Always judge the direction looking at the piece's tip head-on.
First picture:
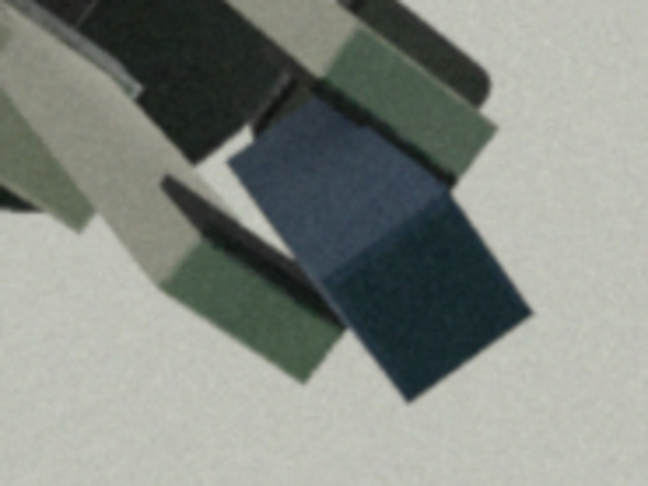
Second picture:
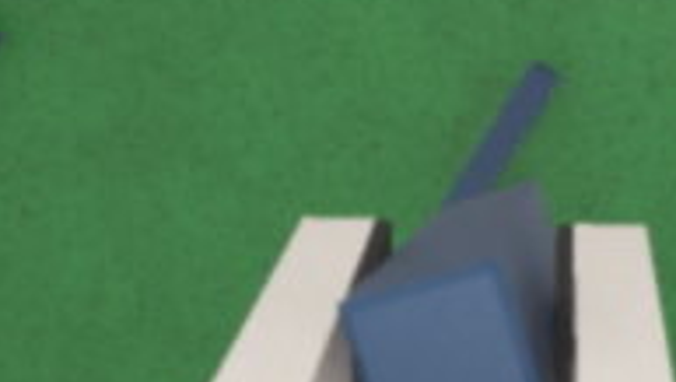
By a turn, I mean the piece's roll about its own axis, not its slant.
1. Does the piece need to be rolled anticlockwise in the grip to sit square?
Yes

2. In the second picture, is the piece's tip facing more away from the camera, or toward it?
Away
